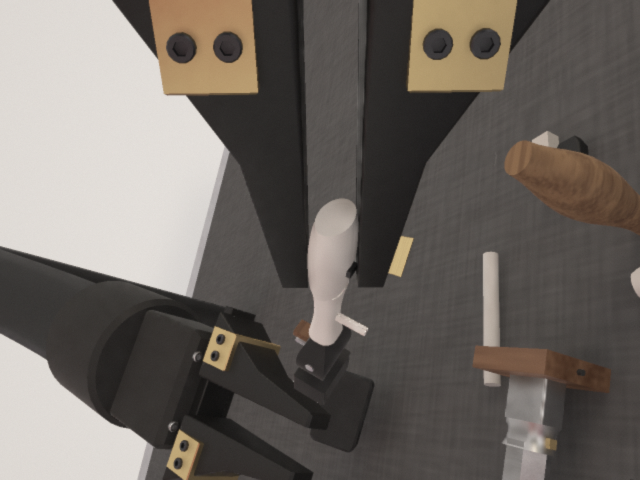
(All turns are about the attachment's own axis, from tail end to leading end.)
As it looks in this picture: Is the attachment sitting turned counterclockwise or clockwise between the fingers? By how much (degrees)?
31 deg clockwise
